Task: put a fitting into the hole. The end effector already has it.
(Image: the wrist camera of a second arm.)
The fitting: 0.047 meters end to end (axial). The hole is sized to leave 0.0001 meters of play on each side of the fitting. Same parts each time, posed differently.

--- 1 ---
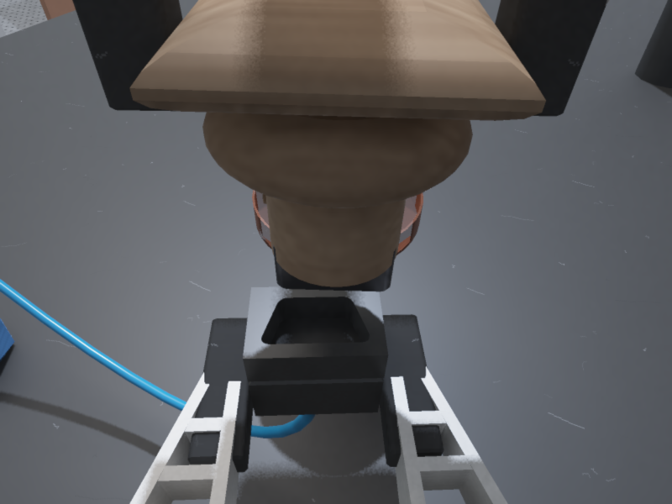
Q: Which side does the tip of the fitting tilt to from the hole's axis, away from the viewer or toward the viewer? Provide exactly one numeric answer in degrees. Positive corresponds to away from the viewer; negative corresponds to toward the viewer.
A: 0.0
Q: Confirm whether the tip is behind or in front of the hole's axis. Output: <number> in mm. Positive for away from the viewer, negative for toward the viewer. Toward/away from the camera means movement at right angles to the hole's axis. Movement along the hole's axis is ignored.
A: +4.0
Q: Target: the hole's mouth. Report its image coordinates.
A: [315, 319]
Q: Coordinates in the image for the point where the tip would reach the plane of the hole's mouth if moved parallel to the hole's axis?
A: [333, 303]
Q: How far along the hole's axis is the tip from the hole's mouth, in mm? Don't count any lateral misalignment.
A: 10.1 mm

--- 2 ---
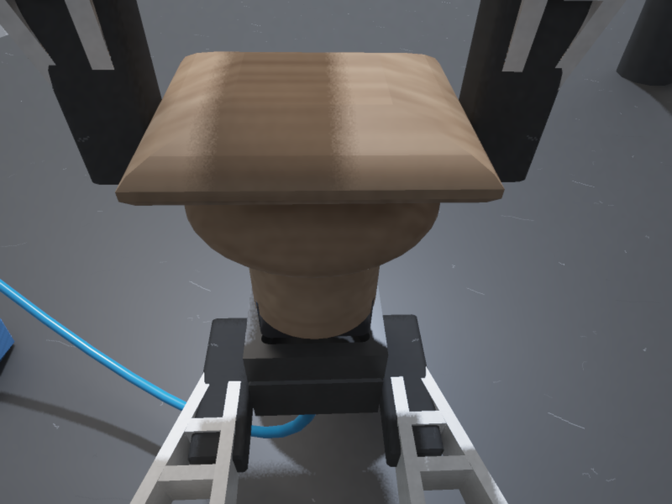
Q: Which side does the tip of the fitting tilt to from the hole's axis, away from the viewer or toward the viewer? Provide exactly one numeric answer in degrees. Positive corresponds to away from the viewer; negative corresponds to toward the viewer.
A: 0.0
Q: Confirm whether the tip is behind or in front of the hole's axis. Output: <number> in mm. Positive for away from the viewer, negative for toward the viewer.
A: 0.0
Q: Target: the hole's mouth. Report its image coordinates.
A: [315, 319]
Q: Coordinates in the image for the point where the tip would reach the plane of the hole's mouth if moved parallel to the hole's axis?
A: [315, 319]
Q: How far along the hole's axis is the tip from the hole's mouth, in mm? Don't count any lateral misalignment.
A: 1.5 mm

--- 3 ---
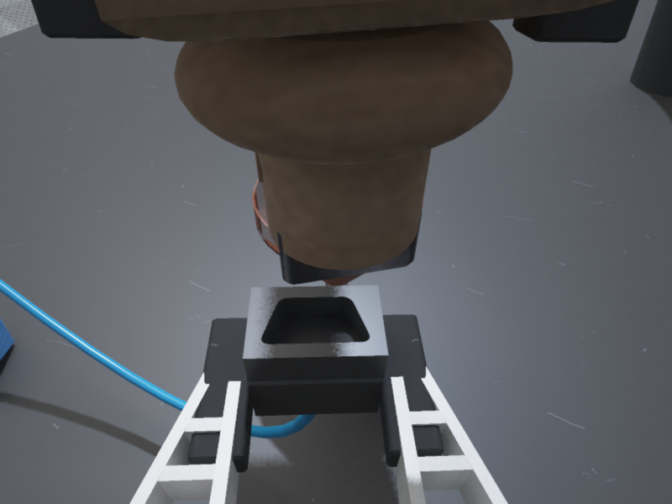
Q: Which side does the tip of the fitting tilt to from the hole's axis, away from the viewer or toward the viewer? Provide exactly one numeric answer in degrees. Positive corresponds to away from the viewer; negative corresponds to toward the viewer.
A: 0.0
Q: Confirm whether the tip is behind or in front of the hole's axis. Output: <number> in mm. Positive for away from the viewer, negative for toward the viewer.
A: -3.0
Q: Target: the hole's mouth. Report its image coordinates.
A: [315, 319]
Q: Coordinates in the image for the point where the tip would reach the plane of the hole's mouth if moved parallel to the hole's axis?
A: [339, 331]
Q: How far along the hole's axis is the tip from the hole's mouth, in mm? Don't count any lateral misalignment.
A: 21.5 mm
